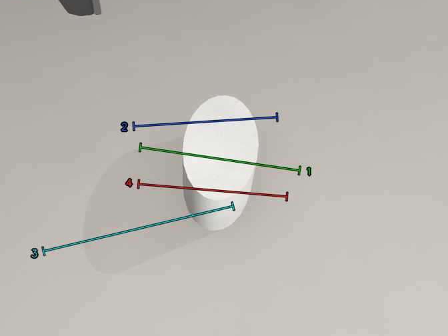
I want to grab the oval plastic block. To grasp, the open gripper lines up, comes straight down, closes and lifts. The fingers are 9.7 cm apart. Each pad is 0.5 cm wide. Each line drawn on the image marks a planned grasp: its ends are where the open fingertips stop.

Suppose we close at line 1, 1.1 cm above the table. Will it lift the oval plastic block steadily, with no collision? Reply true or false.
true
